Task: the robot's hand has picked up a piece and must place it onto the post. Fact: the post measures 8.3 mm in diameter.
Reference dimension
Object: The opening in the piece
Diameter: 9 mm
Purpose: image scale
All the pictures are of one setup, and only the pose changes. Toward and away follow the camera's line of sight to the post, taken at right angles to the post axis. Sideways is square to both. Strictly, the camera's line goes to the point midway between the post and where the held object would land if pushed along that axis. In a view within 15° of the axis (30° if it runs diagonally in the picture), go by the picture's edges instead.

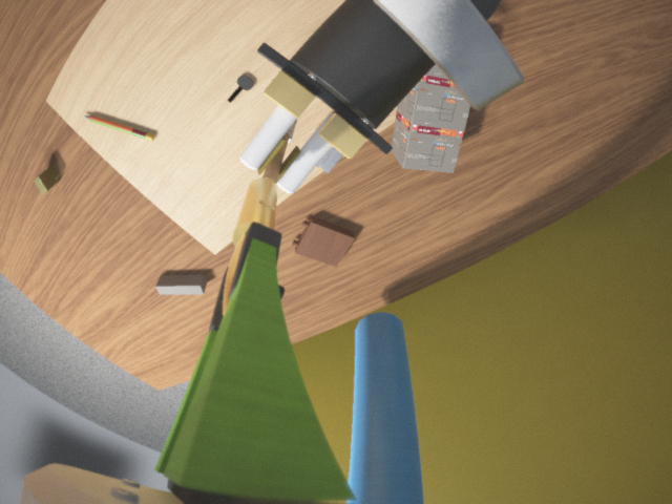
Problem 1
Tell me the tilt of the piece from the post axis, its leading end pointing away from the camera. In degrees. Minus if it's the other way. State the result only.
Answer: 14.3
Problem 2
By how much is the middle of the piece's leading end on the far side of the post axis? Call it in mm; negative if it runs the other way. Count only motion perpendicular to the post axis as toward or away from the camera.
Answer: -0.5
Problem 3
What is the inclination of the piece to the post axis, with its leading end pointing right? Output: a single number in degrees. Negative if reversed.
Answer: -2.1
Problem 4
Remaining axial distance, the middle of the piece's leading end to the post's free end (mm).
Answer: 8.6 mm

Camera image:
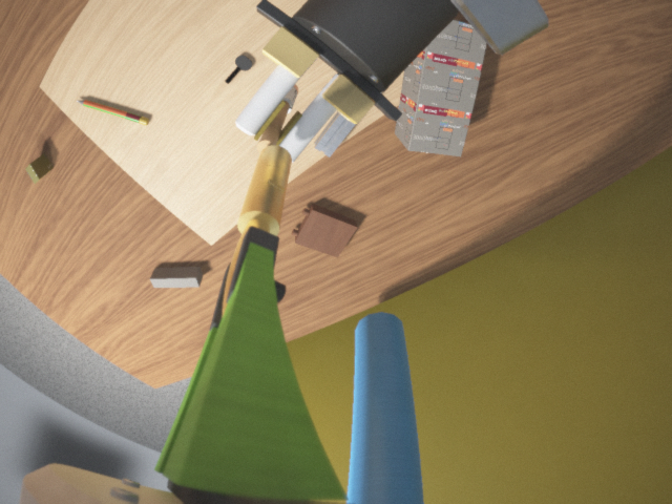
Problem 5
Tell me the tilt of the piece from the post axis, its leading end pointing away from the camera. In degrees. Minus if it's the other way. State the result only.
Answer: -1.8
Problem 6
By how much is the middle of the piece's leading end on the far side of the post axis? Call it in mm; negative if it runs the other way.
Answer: 2.4
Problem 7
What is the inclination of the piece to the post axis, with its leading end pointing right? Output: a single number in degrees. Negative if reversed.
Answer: -1.3
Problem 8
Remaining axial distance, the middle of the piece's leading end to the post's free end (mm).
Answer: 2.7 mm

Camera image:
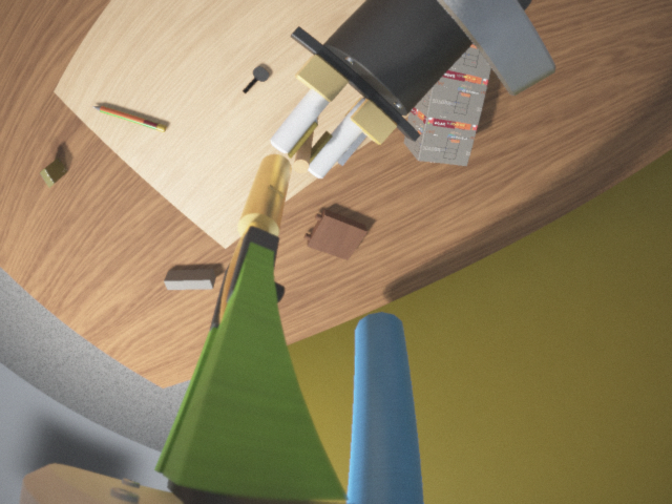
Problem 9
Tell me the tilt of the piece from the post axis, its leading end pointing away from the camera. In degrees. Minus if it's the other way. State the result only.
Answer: 2.2
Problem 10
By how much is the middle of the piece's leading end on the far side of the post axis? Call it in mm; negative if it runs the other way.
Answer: -3.7
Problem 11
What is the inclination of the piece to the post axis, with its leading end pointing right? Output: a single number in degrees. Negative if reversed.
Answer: 0.0
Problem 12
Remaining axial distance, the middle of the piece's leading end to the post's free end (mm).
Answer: 12.4 mm

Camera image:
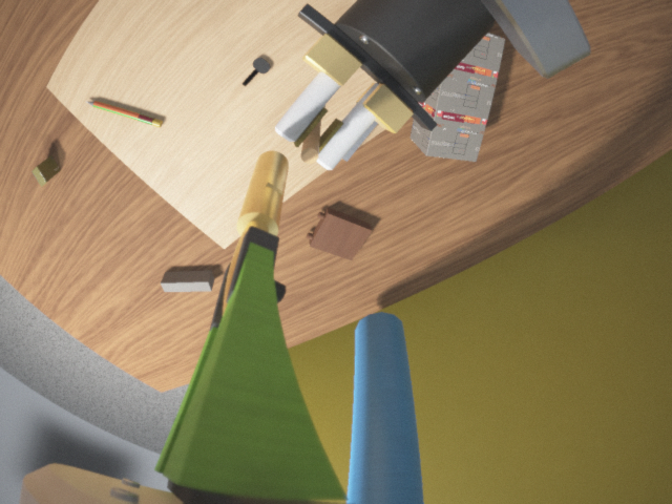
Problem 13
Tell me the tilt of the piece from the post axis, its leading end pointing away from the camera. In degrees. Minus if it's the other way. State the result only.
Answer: 0.7
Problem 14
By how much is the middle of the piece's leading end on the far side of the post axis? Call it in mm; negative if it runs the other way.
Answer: 7.9
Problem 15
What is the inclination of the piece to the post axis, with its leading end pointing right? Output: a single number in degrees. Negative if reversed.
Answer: -1.3
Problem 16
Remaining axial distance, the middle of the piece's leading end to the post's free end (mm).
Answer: 1.2 mm

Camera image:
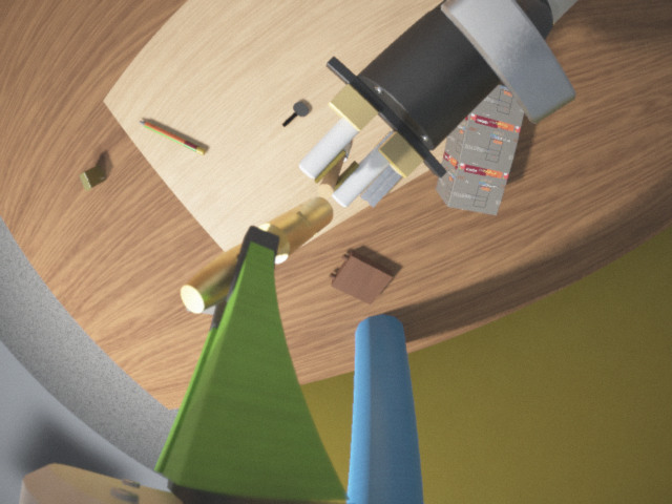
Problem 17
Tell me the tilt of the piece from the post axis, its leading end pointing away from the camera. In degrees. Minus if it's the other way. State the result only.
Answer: 9.1
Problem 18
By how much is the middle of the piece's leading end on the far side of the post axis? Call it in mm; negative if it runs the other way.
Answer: 3.8
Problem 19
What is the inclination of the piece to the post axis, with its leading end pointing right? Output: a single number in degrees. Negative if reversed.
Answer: 15.7
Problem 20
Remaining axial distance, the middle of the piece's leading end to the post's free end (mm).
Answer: 15.5 mm

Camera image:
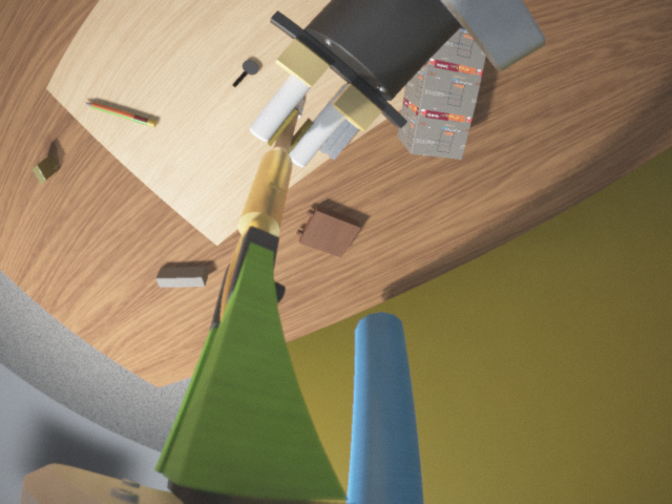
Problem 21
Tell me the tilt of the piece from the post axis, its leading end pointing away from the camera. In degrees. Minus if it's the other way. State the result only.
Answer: 0.0
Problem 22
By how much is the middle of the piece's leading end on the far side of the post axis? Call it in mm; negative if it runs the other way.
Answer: 0.0
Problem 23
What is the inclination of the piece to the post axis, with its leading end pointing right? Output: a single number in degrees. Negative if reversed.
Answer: 0.0
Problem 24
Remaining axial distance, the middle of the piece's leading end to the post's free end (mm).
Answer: 9.4 mm

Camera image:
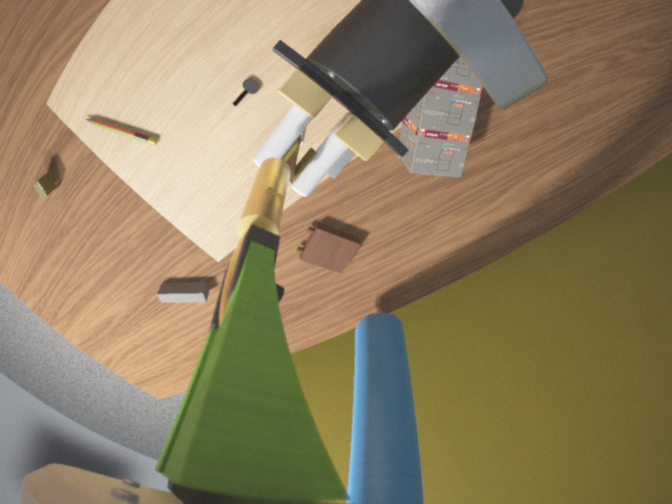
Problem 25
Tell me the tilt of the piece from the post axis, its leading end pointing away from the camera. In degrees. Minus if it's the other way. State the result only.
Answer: 1.9
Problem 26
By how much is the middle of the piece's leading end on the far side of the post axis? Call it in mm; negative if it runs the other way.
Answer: -8.6
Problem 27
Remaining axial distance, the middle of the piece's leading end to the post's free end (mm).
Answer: 2.4 mm
